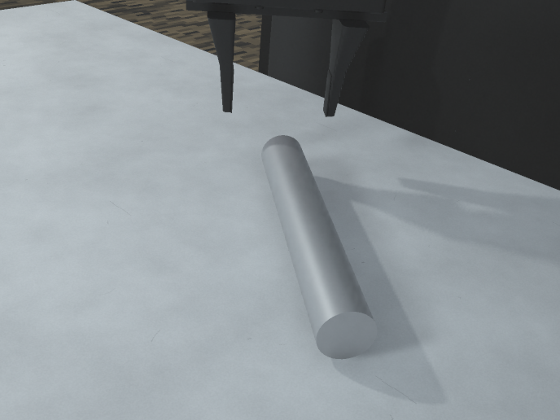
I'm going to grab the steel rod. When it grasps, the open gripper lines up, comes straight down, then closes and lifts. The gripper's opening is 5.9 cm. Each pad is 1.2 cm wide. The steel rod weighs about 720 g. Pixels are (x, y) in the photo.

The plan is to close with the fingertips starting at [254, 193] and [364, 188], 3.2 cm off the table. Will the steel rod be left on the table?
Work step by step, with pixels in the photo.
Way in: clear.
Between the pads: nothing. They close 0.6 cm short of it.
Answer: Yes.
